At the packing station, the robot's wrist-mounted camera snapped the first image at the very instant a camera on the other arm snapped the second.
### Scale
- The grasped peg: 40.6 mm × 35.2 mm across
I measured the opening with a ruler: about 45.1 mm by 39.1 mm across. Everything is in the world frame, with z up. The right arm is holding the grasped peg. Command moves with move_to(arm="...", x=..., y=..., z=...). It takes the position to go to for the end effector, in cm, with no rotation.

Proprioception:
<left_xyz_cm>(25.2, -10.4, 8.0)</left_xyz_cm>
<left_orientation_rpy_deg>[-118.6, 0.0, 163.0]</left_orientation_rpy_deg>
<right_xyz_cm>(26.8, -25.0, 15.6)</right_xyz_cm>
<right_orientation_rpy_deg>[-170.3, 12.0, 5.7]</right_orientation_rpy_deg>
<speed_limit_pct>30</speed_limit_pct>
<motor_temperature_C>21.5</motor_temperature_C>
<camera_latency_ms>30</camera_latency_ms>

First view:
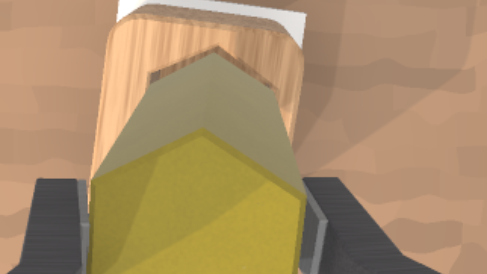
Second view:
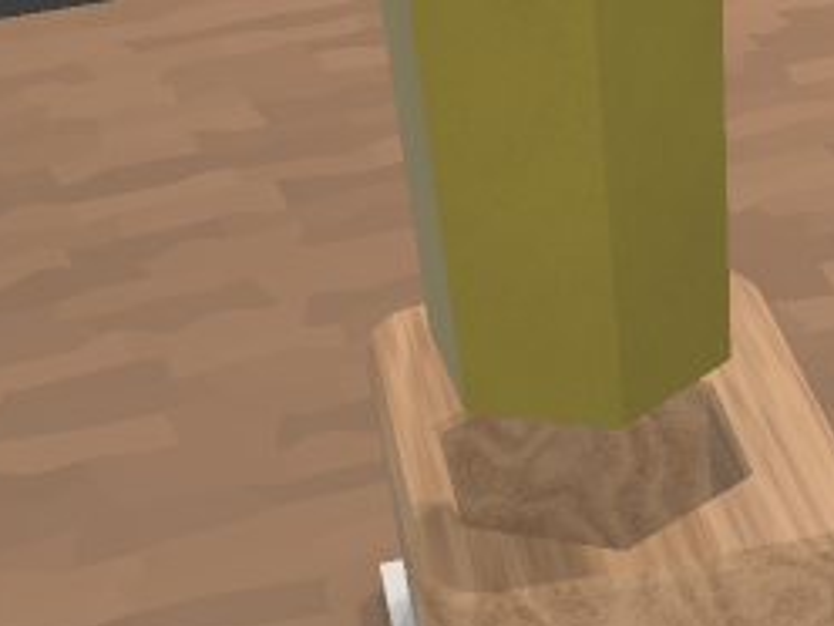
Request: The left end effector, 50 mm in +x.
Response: move_to(arm="left", x=30.2, y=-10.4, z=8.0)
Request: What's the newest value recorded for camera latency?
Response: 30 ms
